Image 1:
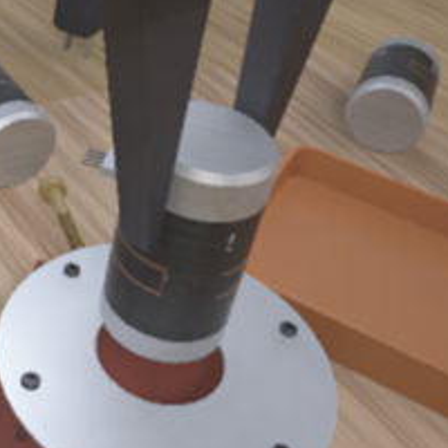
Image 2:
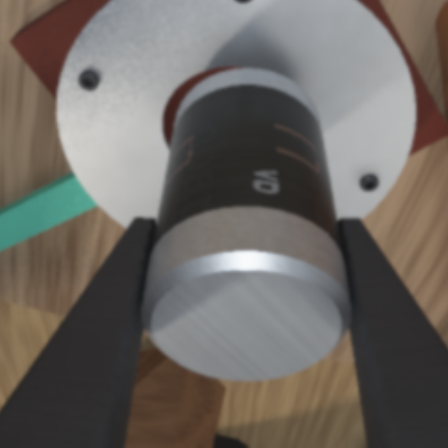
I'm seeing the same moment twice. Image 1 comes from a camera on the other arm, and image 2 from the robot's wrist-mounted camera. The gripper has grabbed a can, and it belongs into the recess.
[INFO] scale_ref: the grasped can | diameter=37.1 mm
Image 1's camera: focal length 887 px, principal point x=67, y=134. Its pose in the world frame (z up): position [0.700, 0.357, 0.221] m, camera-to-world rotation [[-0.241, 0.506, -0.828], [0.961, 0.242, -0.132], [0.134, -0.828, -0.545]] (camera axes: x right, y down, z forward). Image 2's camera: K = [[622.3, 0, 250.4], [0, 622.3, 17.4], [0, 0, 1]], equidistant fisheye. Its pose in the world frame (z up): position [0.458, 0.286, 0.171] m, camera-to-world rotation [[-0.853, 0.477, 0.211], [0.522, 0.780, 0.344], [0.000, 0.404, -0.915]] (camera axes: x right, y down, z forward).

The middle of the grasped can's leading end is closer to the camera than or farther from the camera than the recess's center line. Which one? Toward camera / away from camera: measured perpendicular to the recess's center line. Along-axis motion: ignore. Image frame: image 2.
Closer

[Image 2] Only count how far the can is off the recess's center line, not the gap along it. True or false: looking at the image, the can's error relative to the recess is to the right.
True

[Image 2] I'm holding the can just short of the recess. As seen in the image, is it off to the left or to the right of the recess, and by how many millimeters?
To the right, 4.0 mm
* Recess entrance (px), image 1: x=160, y=352
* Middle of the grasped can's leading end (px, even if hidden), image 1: x=160, y=318
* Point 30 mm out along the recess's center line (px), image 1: x=181, y=276
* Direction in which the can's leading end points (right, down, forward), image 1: [-0.13, 0.83, 0.54]
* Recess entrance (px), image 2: x=232, y=129
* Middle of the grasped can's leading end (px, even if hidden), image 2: x=247, y=127
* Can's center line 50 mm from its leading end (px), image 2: x=246, y=271
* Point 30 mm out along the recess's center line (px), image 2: x=229, y=201
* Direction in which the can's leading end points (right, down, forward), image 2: [0.00, -0.40, 0.91]
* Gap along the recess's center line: 7.1 mm
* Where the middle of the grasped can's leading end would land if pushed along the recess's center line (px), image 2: x=247, y=113
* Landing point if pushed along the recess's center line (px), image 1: x=156, y=335
